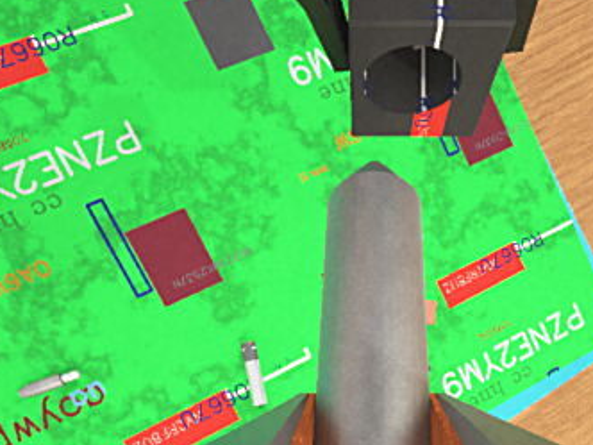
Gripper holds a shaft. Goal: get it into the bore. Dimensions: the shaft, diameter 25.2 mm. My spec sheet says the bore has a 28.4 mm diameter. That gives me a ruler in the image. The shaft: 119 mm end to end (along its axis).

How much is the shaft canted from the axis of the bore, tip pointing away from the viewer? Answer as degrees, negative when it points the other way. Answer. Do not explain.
+21
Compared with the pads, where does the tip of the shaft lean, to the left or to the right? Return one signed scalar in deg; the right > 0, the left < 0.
+1
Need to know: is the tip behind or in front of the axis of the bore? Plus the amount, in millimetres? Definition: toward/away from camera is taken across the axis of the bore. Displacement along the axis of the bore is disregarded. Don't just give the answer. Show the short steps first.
Tip at (374, 170), bore at (411, 82)
Gap along the axis ≈ 27.4 mm
Pushed straight in, it lands at (374, 77)
Its miss has a component of 7.4 px toward the viewer
Scale that way ≈ 2.42 px/mm
Offset = 7.4 / 2.42 = 3.1 mm
=> in front, 3.1 mm
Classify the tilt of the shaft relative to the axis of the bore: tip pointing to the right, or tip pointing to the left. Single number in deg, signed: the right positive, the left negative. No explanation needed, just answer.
0
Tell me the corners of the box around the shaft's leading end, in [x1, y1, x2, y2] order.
[362, 160, 385, 180]
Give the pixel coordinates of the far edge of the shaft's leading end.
(374, 180)
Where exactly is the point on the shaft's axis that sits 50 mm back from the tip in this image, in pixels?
(373, 319)
